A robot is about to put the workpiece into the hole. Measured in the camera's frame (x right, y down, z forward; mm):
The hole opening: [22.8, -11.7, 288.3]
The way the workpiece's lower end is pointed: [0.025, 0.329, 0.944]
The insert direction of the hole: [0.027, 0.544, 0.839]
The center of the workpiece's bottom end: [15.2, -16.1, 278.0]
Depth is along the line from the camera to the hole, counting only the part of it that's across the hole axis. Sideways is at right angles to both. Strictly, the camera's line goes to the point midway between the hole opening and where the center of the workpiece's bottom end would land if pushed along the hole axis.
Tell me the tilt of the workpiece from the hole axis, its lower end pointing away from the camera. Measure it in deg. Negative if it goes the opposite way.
+13.7
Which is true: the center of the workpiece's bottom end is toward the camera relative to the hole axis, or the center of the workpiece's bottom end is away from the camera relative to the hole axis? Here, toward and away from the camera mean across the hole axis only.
toward
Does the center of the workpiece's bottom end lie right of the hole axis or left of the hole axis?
left
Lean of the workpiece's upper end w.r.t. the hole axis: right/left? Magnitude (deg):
1.1° right
